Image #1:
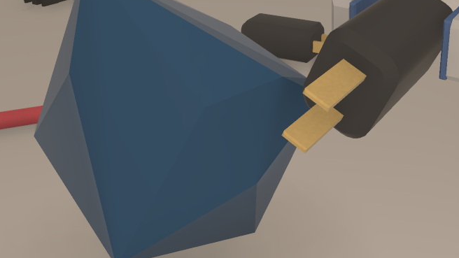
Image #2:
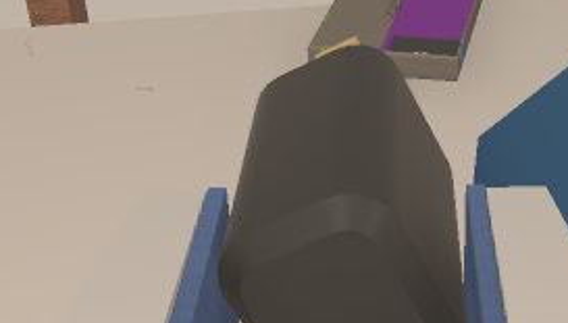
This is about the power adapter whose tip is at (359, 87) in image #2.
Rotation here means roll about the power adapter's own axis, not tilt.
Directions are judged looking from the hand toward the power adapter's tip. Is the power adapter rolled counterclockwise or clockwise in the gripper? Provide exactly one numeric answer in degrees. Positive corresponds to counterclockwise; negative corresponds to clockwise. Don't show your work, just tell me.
25.6
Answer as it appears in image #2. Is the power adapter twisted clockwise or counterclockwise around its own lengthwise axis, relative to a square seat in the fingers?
counterclockwise
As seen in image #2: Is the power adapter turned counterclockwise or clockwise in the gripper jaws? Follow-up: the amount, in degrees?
counterclockwise, 25.6°
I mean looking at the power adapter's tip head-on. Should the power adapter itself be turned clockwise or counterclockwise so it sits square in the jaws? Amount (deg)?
counterclockwise, 25.6°
